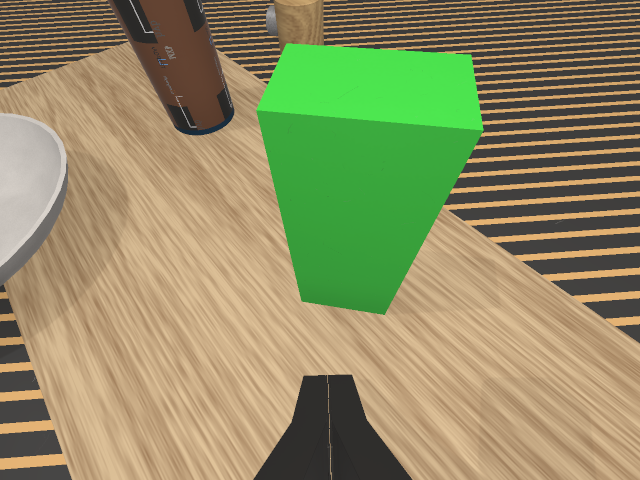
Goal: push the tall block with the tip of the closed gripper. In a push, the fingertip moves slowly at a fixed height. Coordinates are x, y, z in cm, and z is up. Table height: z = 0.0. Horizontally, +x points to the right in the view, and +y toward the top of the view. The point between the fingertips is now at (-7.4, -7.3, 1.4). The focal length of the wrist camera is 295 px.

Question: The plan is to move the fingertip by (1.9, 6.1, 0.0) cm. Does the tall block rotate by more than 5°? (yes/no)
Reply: yes
